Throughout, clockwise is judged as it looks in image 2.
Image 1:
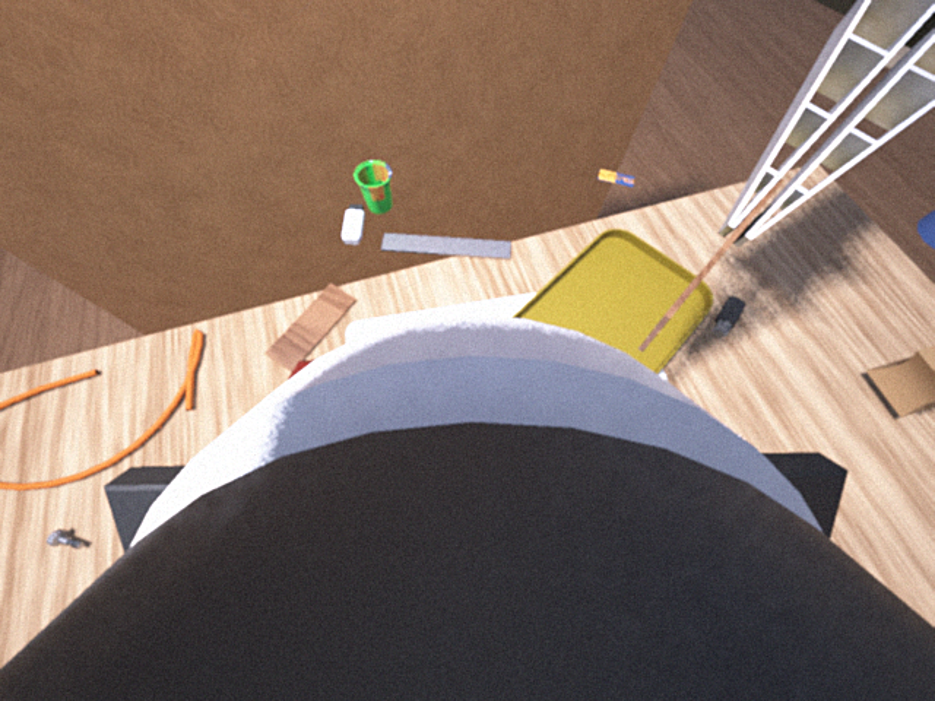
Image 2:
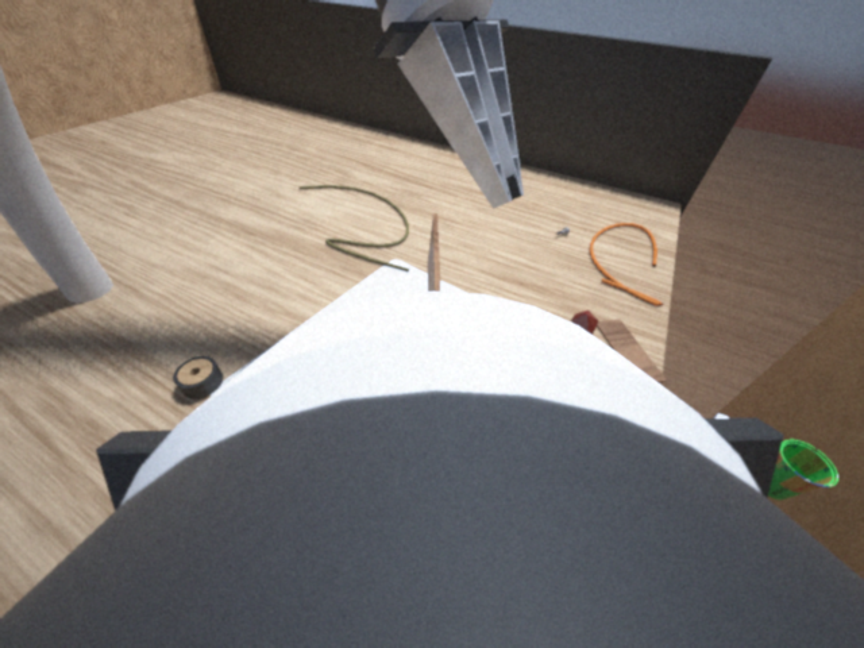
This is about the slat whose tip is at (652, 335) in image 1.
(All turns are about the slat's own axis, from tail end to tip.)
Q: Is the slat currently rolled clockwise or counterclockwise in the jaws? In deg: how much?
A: 7.5° clockwise
